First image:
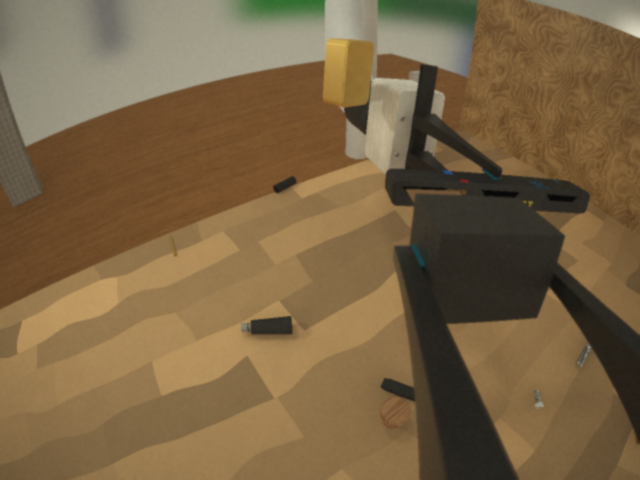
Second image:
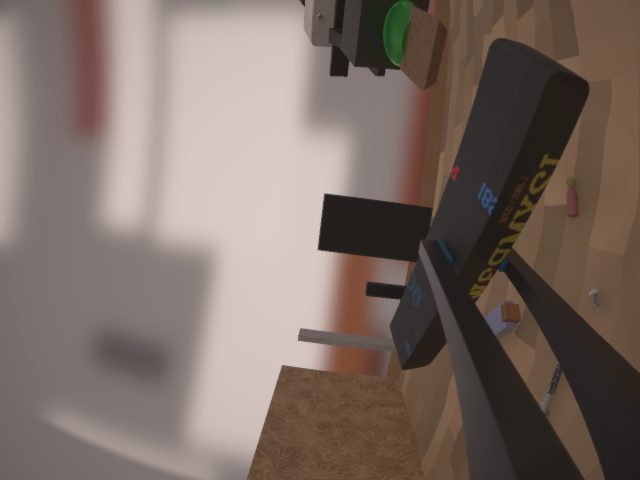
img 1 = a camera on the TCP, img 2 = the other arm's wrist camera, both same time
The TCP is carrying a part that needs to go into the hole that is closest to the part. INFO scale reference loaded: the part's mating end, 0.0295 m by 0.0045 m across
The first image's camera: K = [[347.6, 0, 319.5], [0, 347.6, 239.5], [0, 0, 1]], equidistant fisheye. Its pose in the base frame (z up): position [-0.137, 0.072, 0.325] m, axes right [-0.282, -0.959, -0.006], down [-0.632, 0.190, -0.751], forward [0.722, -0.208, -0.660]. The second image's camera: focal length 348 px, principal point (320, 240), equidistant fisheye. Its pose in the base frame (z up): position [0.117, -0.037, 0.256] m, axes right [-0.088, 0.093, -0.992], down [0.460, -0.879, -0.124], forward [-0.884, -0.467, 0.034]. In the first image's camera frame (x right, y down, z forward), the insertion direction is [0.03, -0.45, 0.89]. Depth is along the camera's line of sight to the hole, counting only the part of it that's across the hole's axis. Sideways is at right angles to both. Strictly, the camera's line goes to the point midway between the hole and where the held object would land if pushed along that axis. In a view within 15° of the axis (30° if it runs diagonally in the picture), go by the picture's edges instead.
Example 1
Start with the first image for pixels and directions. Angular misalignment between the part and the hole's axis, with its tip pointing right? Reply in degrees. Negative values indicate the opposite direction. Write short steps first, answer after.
Tip at (432, 193)
50 mm back along its center line: (464, 235)
If it were straight, that would be at (464, 235)
The difference has a component of 0.0 px right
At about 2.26 px/mm, that's 0.0 / 2.26 = 0.0 mm
Its tail end leans asin(0.0 / 50) = 0° that way
Answer: 0
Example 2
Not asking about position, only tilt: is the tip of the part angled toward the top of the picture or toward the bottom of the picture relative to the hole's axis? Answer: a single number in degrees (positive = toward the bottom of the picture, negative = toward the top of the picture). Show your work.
Tip at (432, 193)
50 mm back along its center line: (464, 235)
If it were straight, that would be at (464, 235)
The difference has a component of 0.0 px toward the top of the picture
At about 2.3 px/mm, that's 0.0 / 2.3 = 0.0 mm
Its tail end leans asin(0.0 / 50) = 0° that way
Answer: 0
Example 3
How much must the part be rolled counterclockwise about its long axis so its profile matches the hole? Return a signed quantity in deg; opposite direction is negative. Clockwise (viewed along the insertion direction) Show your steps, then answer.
Across its tip, its midline runs from (407, 193) to (455, 194)
Matched to the hole, that would run from (407, 193) to (455, 194)
So it's rolled about 0°
Answer: 0
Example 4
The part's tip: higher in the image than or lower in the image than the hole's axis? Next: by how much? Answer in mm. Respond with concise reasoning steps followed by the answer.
Tip at (432, 193), hole at (425, 190)
Gap along the axis ≈ 27.7 mm
Pushed straight in, it lands at (419, 178)
Its miss has a component of 11.6 px toward the top of the picture
Scale that way ≈ 1.58 px/mm
Offset = 11.6 / 1.58 = 7.3 mm
Answer: higher, 7.3 mm
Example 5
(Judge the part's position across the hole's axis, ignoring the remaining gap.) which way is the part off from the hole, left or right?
left
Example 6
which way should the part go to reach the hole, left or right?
right
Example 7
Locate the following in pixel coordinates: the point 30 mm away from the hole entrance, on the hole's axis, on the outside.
(439, 208)
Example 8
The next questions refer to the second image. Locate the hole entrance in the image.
(490, 100)
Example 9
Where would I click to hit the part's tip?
(436, 56)
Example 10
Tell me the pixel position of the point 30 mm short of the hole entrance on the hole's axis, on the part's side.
(448, 67)
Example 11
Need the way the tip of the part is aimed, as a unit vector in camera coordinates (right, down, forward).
[0.14, 0.72, -0.68]
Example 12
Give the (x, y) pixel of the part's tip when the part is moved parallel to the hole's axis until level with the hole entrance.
(474, 85)
